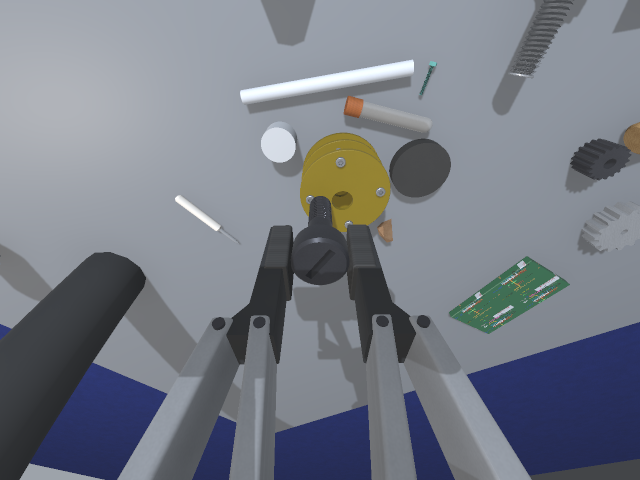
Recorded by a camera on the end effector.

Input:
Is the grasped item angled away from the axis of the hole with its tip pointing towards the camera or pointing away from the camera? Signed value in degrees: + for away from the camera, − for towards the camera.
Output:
5
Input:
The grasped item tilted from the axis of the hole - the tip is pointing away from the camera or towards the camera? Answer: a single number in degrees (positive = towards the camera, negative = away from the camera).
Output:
-5
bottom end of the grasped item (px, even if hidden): [320, 205]
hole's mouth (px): [342, 200]
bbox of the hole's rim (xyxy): [331, 191, 353, 210]
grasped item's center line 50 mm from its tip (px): [320, 240]
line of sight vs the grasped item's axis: 24°
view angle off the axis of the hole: 29°
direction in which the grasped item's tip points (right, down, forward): [0.01, -0.51, 0.86]
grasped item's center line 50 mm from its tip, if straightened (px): [320, 246]
